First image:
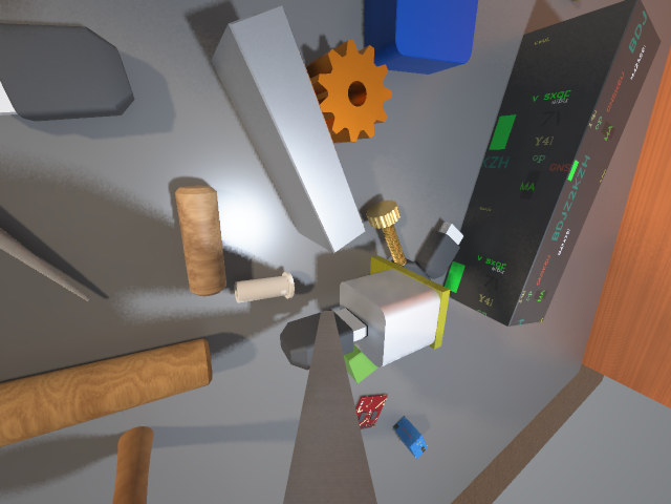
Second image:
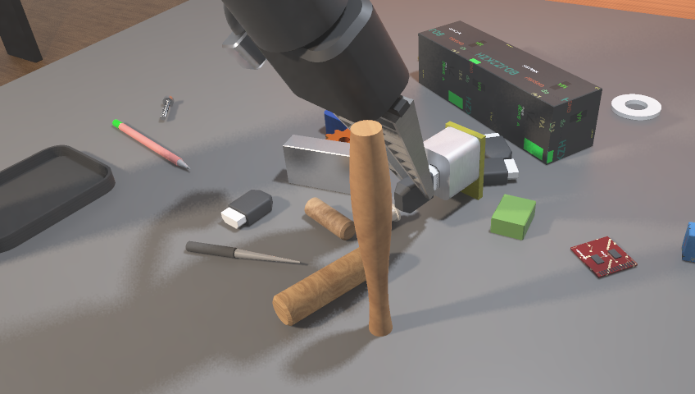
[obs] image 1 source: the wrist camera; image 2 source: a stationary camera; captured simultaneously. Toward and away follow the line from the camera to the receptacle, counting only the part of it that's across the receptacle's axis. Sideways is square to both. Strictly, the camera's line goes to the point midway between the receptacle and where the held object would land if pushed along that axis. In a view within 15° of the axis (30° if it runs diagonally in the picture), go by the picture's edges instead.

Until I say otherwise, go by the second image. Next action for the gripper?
It's lined up and straight, so guide it straight in.
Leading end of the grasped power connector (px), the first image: (355, 323)
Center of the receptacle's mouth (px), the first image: (356, 323)
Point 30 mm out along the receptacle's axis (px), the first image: (305, 341)
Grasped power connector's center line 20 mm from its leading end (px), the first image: (323, 335)
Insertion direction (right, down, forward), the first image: [0.88, -0.18, 0.44]
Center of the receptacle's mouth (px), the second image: (434, 177)
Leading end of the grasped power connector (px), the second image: (434, 177)
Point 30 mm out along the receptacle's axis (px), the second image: (407, 195)
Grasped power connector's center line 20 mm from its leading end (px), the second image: (417, 189)
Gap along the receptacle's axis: 0.2 mm
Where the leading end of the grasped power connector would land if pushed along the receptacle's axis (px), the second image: (434, 177)
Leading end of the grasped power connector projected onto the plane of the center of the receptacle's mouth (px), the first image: (356, 323)
